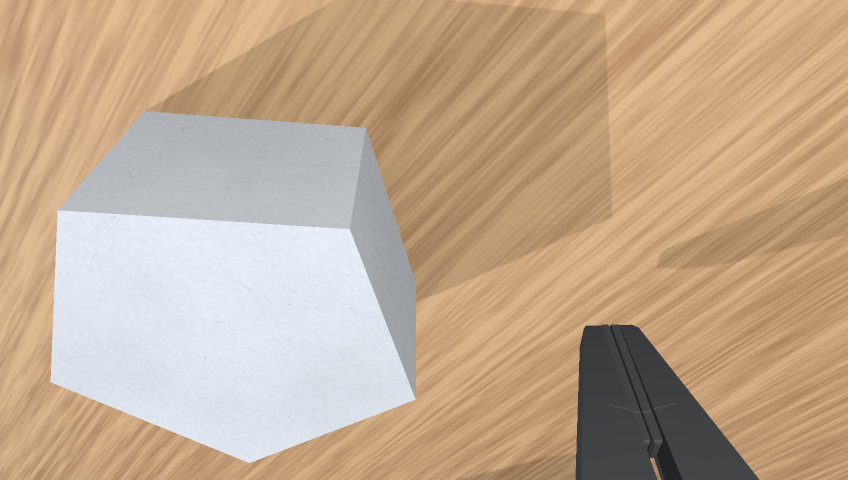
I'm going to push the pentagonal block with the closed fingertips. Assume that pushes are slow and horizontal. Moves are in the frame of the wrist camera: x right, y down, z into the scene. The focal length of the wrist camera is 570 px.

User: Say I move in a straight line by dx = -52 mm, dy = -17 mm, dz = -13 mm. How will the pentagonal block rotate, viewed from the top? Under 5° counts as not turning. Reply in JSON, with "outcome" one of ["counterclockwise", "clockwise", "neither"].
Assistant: {"outcome": "counterclockwise"}

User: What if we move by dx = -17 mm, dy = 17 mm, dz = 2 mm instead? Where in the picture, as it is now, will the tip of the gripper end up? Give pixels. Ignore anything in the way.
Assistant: (511, 421)
